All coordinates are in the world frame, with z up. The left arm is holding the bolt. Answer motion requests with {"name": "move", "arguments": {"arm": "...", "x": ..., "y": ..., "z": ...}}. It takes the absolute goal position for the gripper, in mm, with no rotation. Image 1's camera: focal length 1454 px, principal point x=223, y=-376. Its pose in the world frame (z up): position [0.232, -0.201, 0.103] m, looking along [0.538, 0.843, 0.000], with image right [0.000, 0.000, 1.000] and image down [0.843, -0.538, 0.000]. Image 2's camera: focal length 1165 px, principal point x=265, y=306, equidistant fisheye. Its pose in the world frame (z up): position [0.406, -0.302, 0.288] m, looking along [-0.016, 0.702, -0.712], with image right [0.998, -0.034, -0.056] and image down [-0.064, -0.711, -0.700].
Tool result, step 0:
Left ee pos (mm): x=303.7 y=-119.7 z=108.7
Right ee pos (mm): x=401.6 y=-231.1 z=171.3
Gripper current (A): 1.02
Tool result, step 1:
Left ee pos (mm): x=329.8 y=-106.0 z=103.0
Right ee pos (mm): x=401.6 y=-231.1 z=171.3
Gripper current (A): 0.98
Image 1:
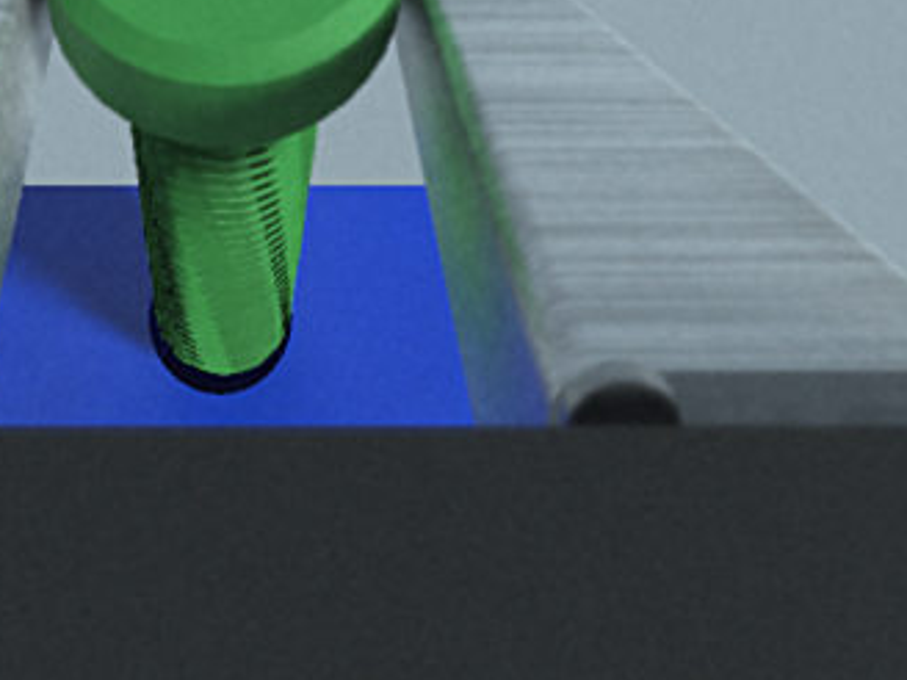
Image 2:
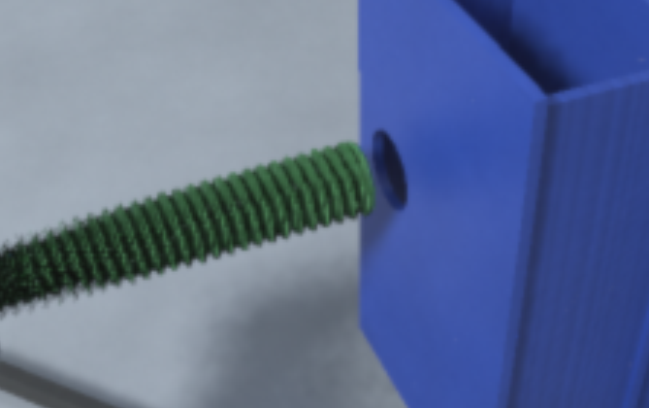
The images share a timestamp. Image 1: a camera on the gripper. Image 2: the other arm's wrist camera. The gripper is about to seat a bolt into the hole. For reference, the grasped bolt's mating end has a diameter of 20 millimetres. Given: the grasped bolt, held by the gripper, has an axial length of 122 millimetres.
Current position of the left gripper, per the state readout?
x=329.8 y=-106.0 z=103.0
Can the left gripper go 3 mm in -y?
{"name": "move", "arguments": {"arm": "left", "x": 329.8, "y": -109.0, "z": 103.0}}
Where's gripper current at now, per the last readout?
0.98 A
